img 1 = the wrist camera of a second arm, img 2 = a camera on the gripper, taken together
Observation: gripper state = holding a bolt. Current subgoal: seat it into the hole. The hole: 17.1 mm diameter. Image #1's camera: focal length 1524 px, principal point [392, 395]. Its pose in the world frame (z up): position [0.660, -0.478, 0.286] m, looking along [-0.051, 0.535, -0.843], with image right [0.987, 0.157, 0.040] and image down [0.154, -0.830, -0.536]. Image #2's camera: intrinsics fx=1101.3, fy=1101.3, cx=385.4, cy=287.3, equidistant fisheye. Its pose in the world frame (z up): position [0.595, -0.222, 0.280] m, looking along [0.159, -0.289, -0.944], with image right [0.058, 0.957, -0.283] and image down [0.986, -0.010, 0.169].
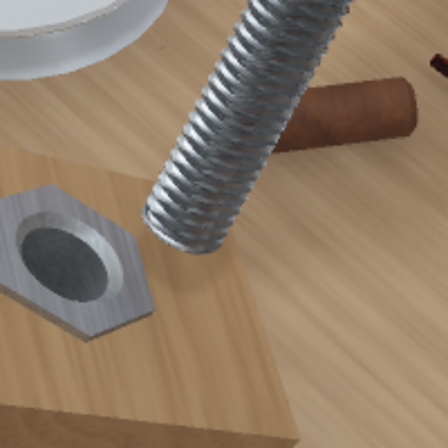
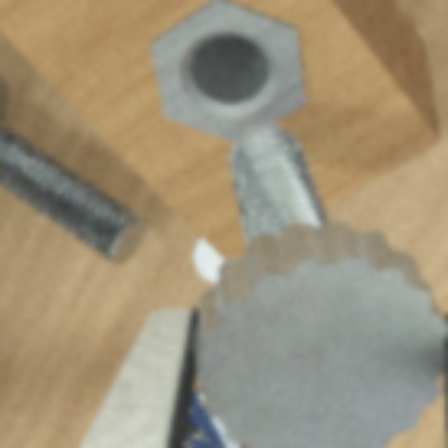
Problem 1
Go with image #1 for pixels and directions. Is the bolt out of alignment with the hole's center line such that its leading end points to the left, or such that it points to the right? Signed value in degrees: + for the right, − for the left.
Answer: +8

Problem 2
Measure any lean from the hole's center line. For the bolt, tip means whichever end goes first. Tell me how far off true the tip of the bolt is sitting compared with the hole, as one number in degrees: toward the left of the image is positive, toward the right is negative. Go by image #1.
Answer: -8°

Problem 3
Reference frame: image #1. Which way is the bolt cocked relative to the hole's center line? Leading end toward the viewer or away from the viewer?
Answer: Toward

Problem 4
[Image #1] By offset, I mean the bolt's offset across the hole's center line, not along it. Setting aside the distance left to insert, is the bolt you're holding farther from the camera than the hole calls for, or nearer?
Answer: Farther

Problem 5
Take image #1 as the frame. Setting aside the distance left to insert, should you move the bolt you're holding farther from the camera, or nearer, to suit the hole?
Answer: Nearer
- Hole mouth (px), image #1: [70, 257]
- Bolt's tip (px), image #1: [179, 230]
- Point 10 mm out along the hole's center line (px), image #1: [96, 221]
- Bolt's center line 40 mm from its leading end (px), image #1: [278, 42]
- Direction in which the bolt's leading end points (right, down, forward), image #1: [-0.48, 0.74, 0.47]
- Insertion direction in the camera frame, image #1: [-0.58, 0.57, 0.58]
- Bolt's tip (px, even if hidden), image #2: [266, 158]
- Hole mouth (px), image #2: [229, 74]
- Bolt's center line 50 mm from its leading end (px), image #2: [300, 280]
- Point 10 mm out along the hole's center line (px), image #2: [225, 97]
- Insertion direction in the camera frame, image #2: [-0.04, -0.64, 0.77]
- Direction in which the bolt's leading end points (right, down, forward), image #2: [-0.21, -0.51, 0.83]
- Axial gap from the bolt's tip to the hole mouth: 13.0 mm
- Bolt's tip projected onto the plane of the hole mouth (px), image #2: [269, 126]
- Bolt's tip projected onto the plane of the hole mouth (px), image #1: [145, 274]
